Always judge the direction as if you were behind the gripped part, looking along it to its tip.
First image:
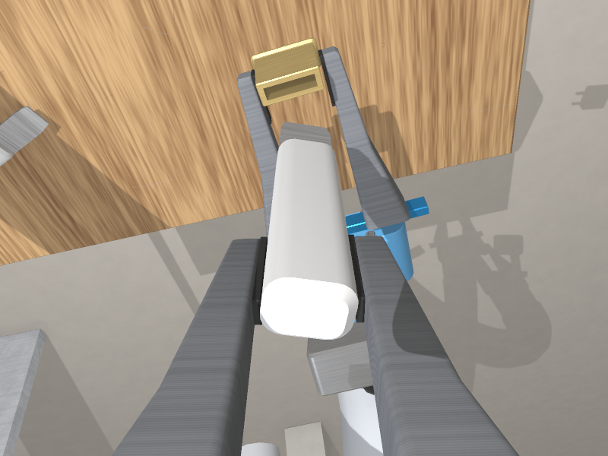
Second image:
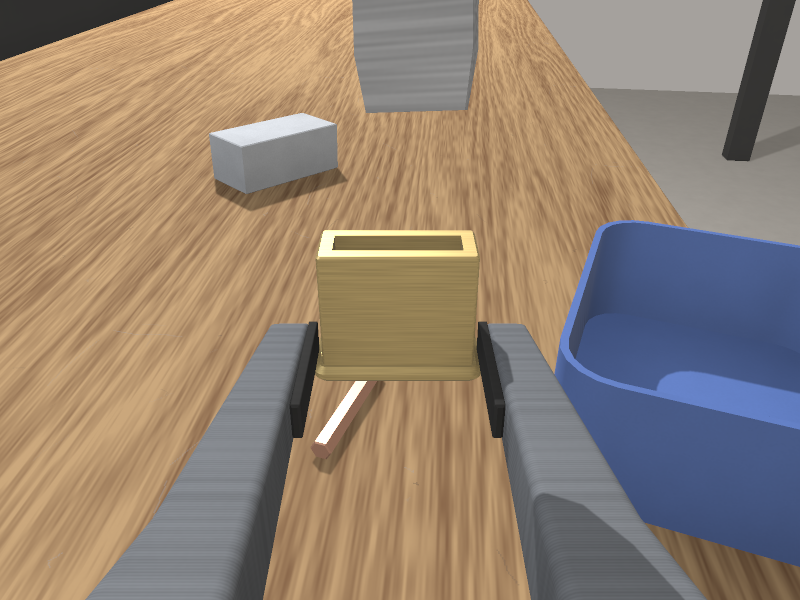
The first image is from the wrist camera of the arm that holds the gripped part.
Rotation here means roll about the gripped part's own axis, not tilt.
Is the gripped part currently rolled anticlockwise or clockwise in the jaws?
Clockwise
